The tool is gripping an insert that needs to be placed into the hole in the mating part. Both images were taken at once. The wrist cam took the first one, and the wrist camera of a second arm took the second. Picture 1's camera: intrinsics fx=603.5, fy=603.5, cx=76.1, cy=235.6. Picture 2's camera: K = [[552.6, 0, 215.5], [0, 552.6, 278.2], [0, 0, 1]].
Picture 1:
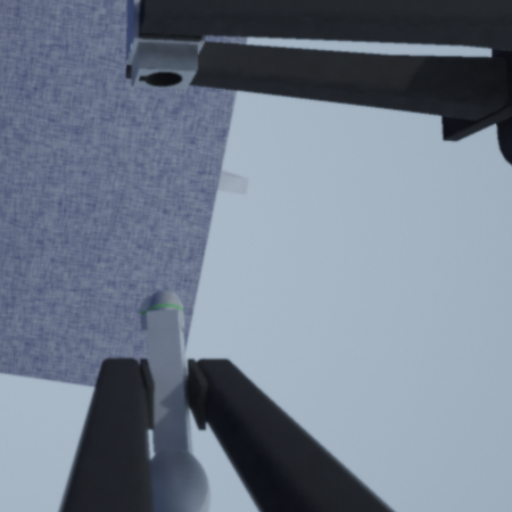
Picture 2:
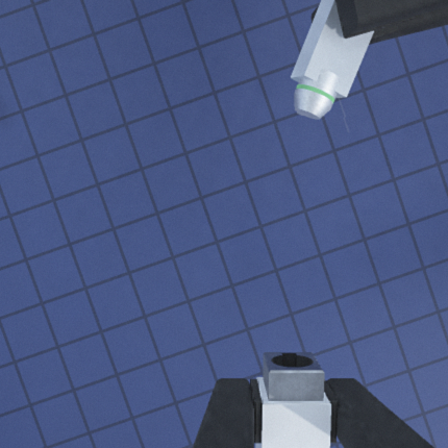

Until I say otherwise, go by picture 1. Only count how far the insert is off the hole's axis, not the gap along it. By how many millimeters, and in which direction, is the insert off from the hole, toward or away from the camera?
2.1 mm toward the camera
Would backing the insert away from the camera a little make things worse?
No
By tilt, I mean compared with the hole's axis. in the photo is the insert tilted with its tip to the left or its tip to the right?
left
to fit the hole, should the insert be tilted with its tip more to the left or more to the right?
right
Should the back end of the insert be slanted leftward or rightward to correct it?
It should be slanted leftward.
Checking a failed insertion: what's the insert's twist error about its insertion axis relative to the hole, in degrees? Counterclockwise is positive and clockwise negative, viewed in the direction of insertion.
18°
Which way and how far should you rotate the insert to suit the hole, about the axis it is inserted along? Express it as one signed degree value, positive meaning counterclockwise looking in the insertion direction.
-18°
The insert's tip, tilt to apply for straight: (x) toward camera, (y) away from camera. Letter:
x
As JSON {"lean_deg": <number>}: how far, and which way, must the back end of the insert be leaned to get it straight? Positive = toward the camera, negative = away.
{"lean_deg": -21}
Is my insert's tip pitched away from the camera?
Yes.
